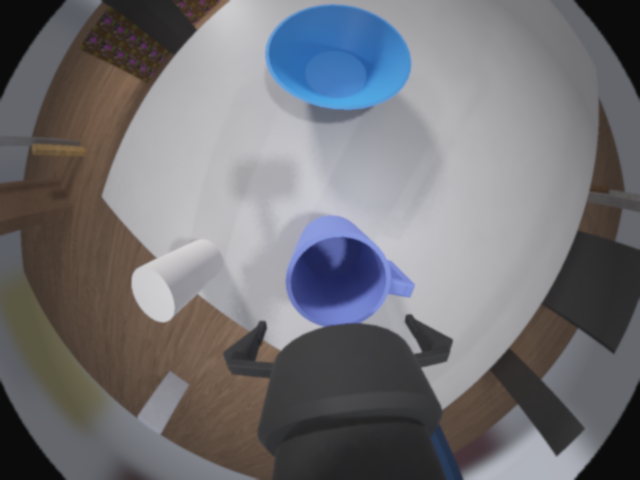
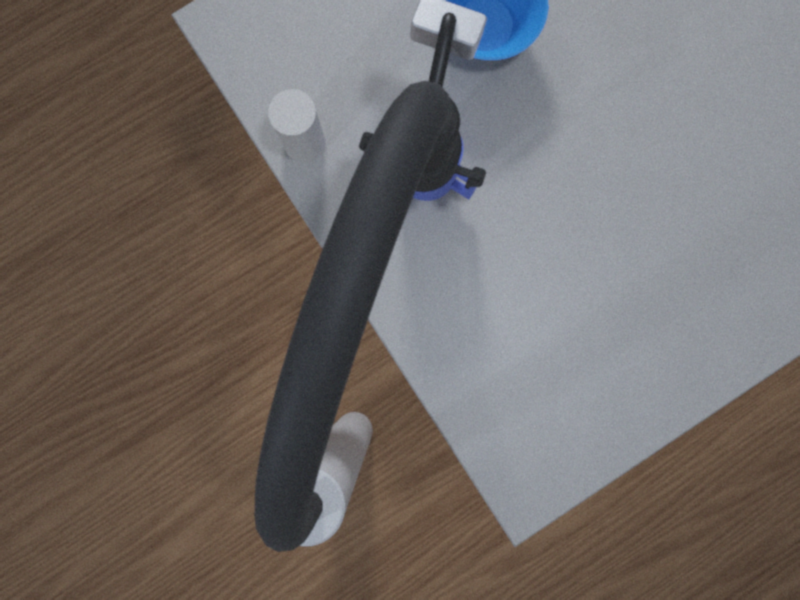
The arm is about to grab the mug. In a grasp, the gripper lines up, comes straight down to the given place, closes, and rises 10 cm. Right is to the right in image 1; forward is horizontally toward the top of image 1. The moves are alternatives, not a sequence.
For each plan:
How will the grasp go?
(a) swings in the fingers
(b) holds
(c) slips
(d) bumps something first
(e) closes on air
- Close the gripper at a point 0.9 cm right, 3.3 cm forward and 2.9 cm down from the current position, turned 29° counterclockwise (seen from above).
b
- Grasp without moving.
e
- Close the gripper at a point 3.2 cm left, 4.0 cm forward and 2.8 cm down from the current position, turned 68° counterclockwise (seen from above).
c
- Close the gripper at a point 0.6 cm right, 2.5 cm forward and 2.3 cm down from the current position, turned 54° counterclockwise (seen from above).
b
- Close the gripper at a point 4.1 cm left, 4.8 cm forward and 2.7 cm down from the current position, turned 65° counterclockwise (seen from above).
e
